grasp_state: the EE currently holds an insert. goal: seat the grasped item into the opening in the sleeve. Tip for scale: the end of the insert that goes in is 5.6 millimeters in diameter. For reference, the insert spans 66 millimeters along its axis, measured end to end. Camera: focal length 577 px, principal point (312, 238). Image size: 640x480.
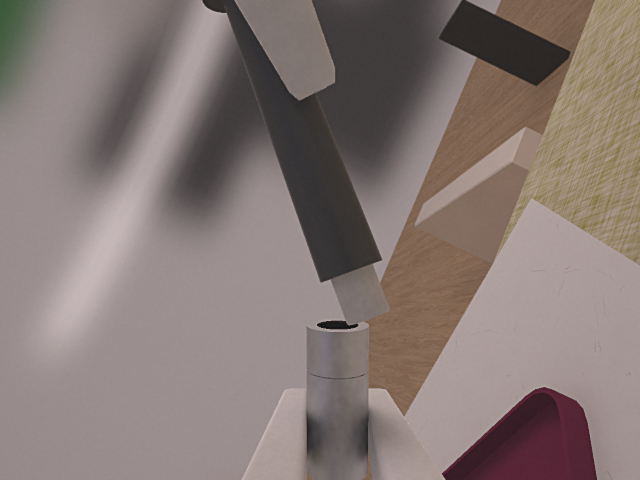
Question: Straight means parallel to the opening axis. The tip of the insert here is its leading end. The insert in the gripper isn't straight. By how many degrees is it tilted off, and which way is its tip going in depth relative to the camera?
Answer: 7.8°, tip toward the camera
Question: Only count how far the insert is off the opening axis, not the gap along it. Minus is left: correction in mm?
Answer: -4 mm
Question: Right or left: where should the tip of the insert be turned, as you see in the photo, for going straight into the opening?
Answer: left
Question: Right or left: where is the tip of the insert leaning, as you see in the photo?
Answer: right
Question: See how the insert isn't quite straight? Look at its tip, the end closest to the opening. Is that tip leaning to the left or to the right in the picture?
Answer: Right
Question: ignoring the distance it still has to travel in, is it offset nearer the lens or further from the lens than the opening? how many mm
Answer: nearer the lens, 20 mm
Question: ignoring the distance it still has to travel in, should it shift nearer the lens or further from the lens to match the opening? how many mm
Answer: further from the lens, 20 mm
